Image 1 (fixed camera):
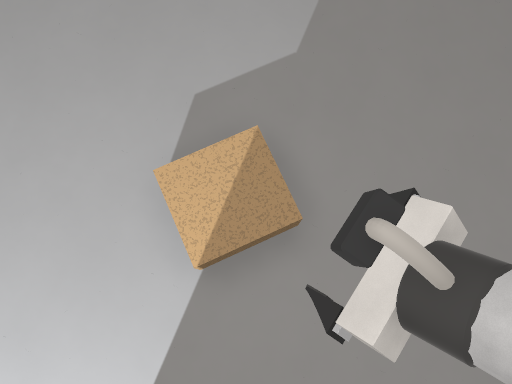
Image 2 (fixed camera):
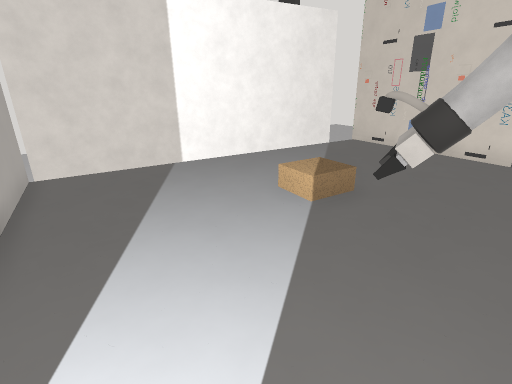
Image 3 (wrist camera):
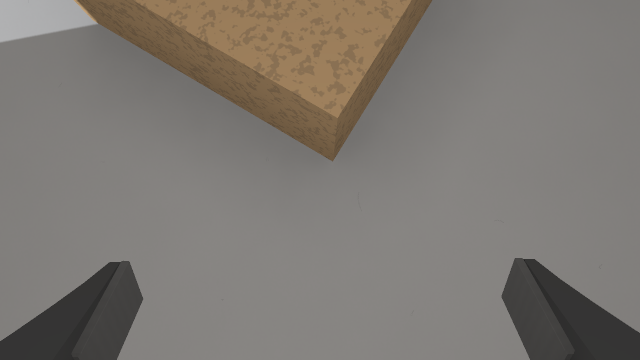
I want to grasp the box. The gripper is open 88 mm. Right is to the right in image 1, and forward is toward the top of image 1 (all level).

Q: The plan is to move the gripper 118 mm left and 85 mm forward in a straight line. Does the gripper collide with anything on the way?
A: Yes.
